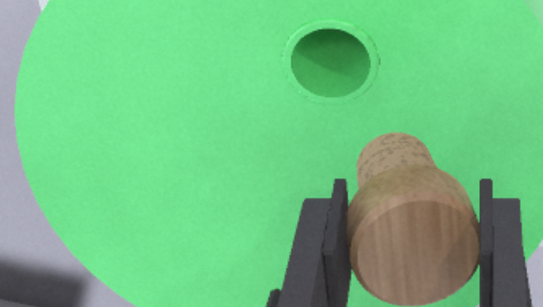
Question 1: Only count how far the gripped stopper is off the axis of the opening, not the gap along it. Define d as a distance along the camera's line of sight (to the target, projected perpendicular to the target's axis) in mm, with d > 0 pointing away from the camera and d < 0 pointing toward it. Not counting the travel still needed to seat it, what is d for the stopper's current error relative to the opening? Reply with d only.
5.4
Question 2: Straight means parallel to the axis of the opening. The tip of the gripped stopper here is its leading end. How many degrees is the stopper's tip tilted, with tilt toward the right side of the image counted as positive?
-7.4°
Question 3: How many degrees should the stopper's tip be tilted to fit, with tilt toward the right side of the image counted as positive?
7.4°
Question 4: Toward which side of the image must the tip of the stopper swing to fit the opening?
Right
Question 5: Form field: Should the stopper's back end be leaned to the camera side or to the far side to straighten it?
The back end should be leaned 7.1° to the far side.
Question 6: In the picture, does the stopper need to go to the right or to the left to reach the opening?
It needs to go to the left.
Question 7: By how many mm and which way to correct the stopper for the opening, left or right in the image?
12.8 mm left
